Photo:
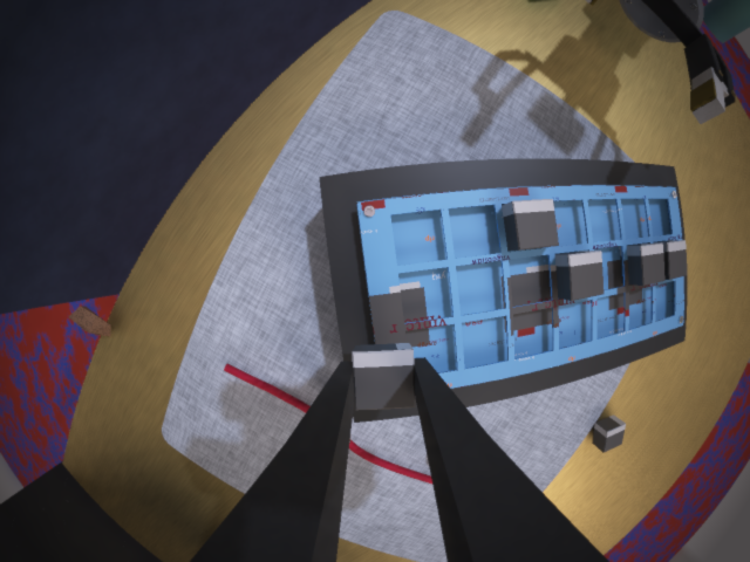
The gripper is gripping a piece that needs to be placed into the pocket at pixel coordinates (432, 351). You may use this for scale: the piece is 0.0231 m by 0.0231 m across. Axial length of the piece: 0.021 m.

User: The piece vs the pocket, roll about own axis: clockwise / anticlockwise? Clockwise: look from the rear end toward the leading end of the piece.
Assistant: Clockwise

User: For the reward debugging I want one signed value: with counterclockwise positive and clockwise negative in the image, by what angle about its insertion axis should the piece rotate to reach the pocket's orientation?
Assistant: 4.6°

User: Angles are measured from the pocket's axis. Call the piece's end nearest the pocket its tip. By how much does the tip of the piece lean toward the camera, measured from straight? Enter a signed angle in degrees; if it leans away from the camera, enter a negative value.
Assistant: -7.6°

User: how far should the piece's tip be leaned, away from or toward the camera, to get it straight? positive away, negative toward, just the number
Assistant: -7.6°

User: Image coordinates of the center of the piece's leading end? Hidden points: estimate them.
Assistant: (383, 369)

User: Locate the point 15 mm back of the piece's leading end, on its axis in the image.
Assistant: (383, 377)

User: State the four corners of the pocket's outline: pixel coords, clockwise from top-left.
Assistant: (405, 330), (454, 323), (457, 370), (410, 377)

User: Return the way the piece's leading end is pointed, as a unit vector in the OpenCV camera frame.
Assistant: [0.02, 0.07, 1.00]

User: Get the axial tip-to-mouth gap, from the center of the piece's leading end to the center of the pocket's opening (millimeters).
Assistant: 16.6

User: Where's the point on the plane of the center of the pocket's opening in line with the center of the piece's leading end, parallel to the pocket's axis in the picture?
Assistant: (383, 358)
